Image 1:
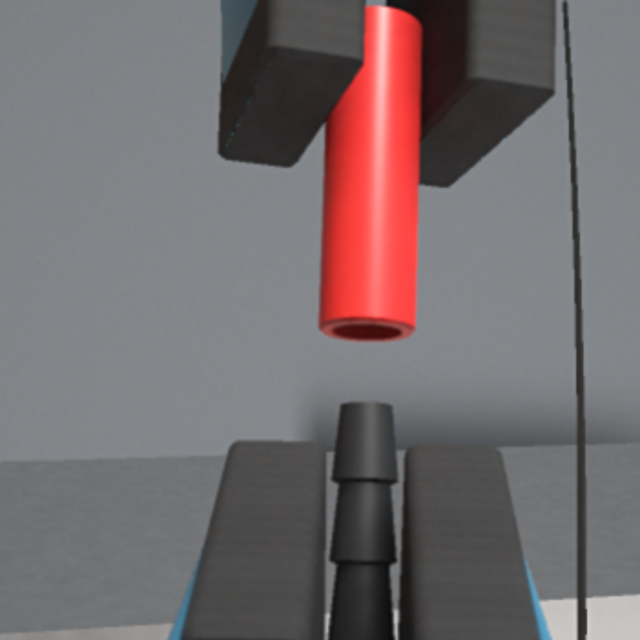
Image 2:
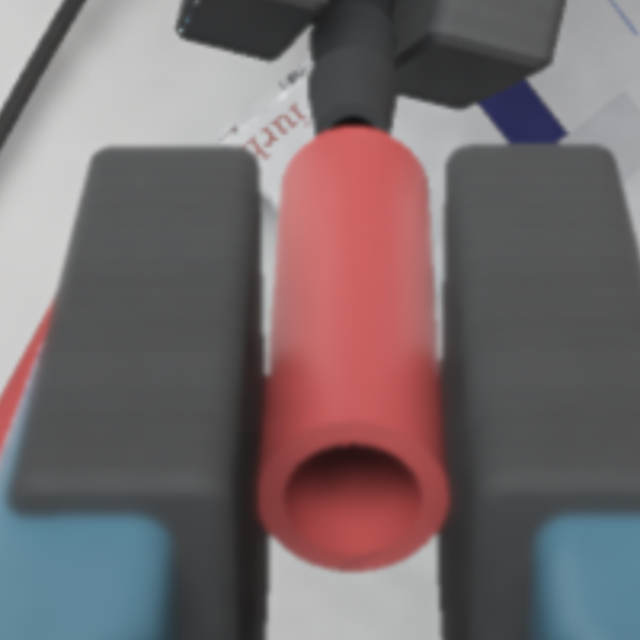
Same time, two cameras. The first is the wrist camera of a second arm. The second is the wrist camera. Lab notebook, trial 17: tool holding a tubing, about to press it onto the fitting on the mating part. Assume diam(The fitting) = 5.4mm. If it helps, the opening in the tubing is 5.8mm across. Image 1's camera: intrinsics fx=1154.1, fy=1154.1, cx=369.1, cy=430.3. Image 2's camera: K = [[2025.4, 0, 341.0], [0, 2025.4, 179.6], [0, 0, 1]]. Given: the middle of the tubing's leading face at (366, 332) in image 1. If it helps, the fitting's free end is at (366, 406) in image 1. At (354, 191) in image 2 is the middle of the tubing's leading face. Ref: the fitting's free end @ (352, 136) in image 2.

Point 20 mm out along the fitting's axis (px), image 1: (371, 167)
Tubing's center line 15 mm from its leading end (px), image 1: (371, 155)
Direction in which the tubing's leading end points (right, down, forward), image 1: [-0.03, 0.99, -0.15]
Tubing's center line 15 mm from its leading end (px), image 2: (353, 349)
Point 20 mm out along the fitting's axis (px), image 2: (353, 334)
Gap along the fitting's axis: 6.1 mm
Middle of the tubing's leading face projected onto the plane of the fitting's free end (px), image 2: (354, 138)
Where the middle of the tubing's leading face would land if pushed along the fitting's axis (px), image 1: (365, 406)

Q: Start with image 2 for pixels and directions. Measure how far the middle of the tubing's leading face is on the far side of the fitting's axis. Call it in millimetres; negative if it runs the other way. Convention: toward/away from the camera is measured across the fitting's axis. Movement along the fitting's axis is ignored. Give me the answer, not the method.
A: 0.1
